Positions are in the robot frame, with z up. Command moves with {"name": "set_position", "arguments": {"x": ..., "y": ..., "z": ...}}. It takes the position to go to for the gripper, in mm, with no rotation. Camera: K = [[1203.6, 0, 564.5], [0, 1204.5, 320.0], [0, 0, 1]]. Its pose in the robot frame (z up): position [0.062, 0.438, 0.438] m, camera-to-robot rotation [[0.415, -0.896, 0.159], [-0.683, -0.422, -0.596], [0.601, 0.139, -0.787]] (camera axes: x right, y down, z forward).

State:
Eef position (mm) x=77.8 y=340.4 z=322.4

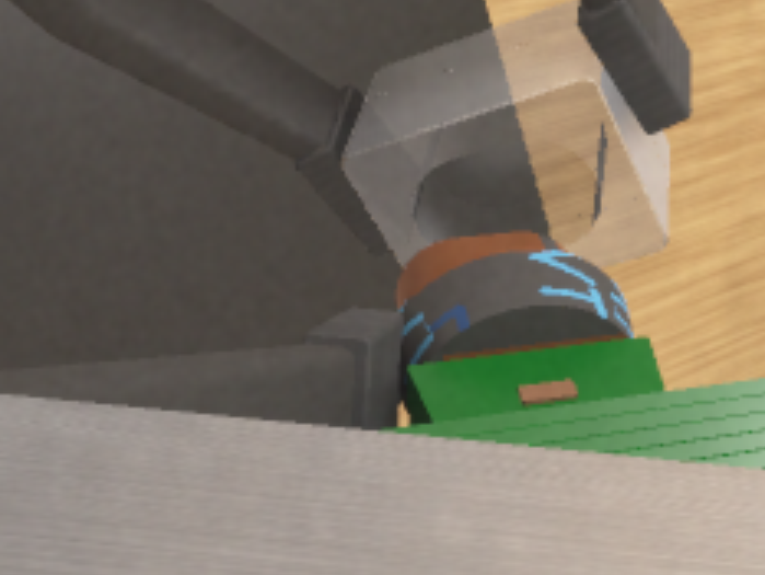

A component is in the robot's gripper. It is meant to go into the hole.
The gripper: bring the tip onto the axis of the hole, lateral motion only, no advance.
{"name": "set_position", "arguments": {"x": 79.6, "y": 341.3, "z": 324.2}}
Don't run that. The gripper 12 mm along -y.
{"name": "set_position", "arguments": {"x": 77.8, "y": 328.4, "z": 322.4}}
